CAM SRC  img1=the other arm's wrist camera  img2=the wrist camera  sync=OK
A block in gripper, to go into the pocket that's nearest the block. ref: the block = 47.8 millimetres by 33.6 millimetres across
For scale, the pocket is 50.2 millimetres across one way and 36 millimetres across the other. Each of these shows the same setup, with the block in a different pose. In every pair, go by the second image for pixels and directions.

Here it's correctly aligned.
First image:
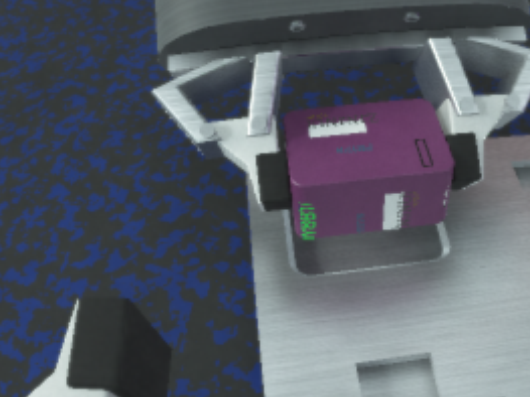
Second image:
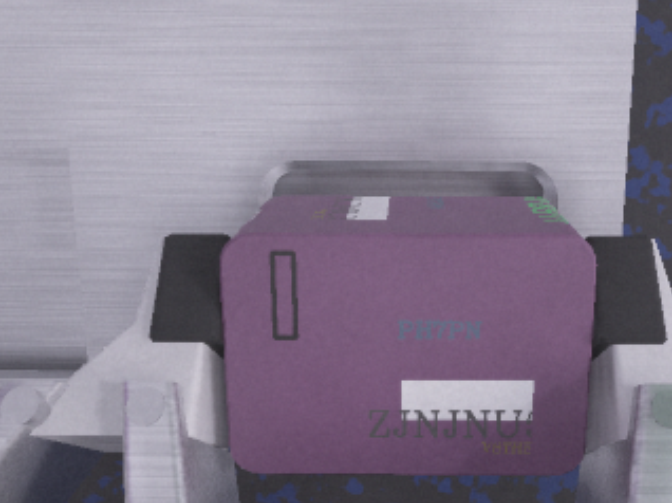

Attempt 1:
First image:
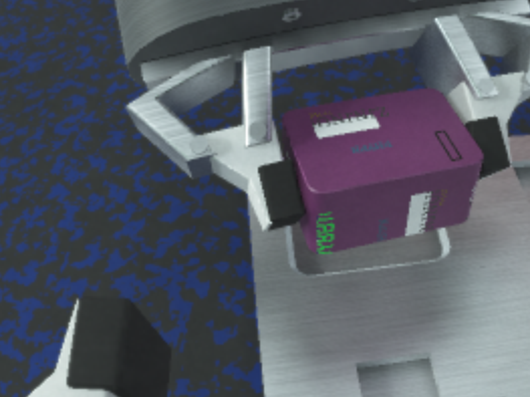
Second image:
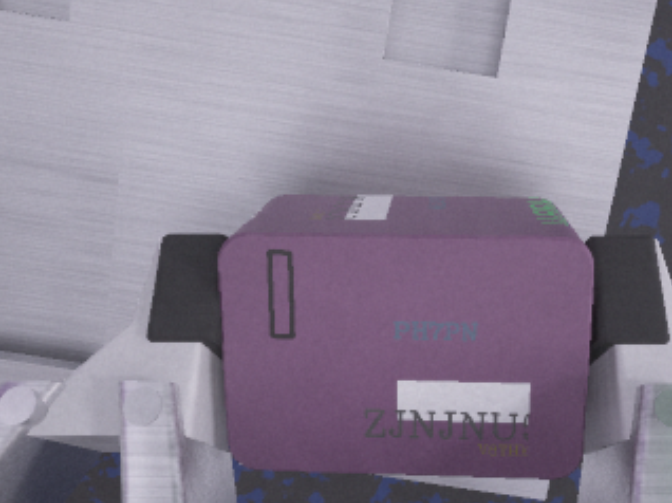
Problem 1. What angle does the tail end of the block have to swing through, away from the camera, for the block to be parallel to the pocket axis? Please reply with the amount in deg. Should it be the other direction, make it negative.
-1
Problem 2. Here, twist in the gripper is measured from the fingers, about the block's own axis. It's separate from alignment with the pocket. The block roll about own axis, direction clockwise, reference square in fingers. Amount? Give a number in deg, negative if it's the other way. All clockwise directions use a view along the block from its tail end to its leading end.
0
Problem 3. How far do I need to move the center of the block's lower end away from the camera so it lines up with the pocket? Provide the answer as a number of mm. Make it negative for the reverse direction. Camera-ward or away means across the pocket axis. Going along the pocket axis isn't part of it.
16.4
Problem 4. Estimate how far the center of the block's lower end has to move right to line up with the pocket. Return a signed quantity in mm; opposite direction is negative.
-2.3
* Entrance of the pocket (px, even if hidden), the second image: (397, 321)
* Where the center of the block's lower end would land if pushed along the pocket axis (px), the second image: (409, 246)
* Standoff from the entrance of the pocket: 30.7 mm

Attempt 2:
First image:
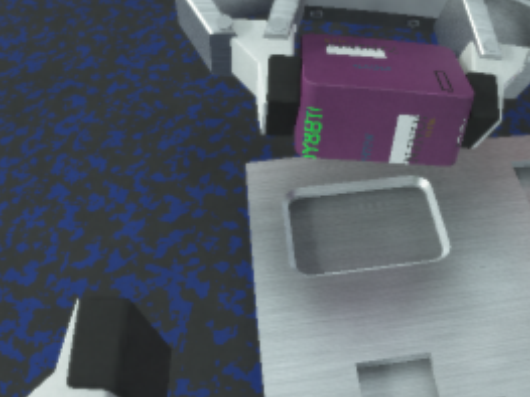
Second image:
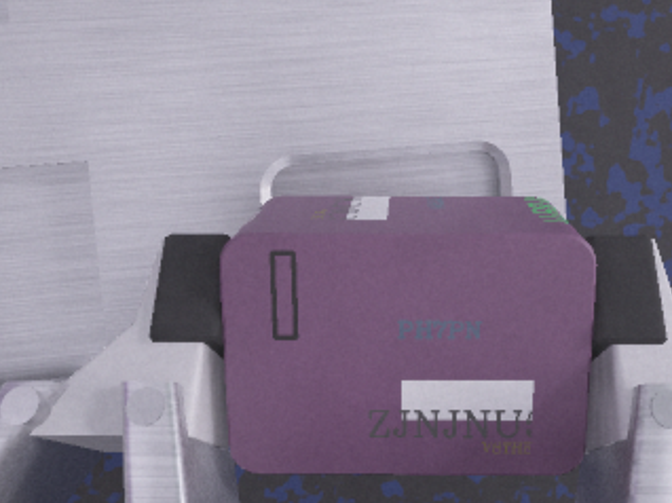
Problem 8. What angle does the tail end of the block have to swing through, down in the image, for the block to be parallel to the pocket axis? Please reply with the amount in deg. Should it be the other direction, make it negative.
-9
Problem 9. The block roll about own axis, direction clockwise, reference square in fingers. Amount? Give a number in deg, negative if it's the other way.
0
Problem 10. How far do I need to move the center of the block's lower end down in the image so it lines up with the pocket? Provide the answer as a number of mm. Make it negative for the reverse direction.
-5.1
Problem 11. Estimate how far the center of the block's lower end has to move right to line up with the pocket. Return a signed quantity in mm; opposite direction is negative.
2.4
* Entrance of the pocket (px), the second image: (393, 240)
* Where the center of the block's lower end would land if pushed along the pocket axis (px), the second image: (382, 264)
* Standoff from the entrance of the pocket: 37.0 mm

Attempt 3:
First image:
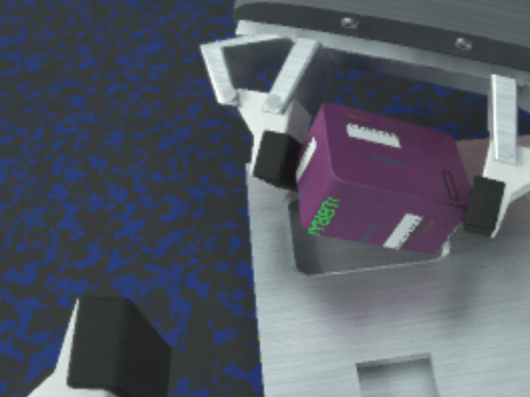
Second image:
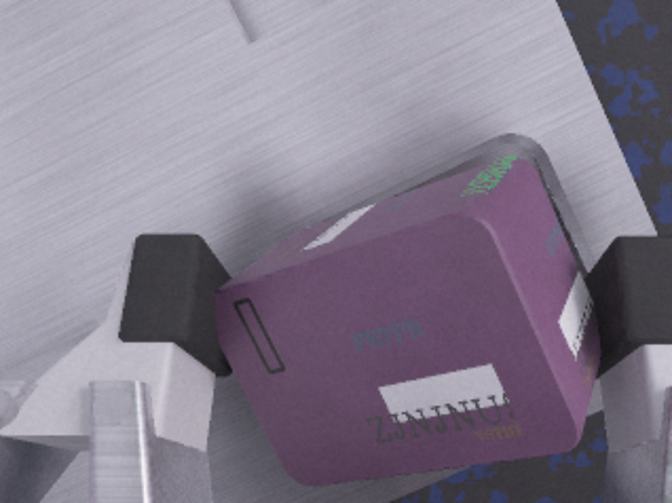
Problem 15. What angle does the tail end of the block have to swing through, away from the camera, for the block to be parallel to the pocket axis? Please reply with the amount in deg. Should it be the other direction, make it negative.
-6
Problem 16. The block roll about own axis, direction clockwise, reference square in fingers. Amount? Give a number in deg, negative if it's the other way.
-26
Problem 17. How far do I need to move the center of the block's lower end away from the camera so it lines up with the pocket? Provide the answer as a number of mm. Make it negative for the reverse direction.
3.6
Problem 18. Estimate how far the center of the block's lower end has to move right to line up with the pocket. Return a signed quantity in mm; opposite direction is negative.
1.3
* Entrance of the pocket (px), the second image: (440, 282)
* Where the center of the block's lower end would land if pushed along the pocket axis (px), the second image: (431, 265)
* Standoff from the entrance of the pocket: 13.5 mm

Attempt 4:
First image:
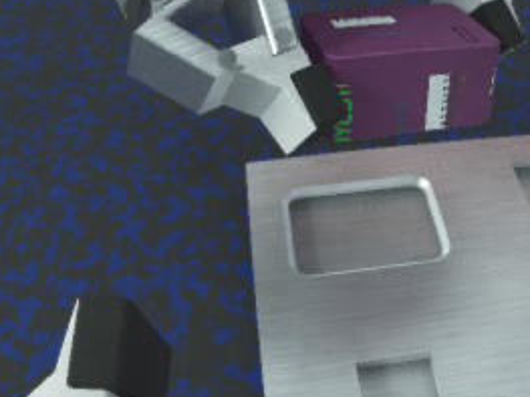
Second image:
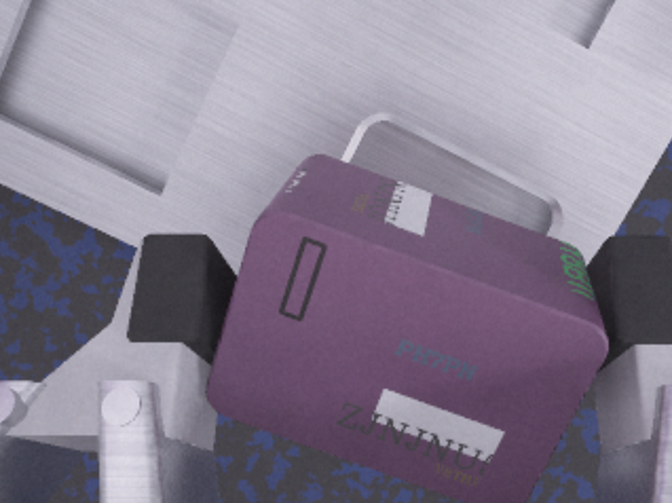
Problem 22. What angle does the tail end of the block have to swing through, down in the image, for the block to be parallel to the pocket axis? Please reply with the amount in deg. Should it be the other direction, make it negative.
-9
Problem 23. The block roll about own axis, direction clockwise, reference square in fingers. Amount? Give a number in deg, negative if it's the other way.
19
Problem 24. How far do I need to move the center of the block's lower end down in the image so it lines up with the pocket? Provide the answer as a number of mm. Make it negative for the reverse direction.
4.1
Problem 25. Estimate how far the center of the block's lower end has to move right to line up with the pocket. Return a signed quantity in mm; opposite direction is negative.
6.5
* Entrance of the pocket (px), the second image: (434, 229)
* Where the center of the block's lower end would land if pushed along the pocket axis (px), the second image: (406, 212)
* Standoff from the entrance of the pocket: 51.8 mm

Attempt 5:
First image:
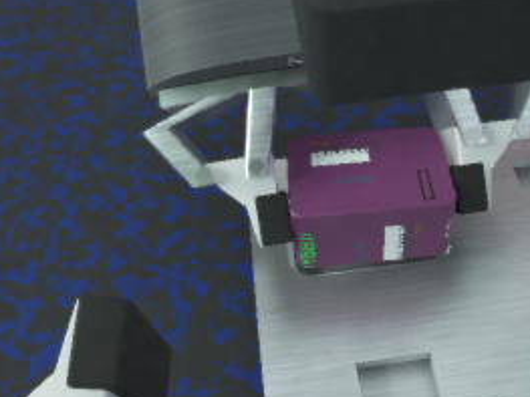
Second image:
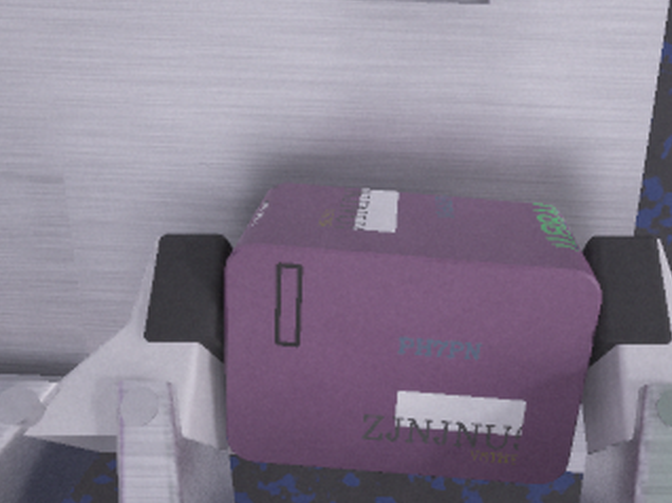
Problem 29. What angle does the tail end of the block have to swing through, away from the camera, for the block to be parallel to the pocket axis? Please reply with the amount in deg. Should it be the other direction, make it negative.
0
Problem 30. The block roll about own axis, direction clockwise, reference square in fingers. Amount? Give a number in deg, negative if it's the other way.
5
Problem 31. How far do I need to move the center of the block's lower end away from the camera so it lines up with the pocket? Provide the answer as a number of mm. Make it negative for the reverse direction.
8.4
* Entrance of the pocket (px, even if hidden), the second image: (406, 302)
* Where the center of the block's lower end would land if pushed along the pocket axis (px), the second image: (409, 260)
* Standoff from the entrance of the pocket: 10.7 mm
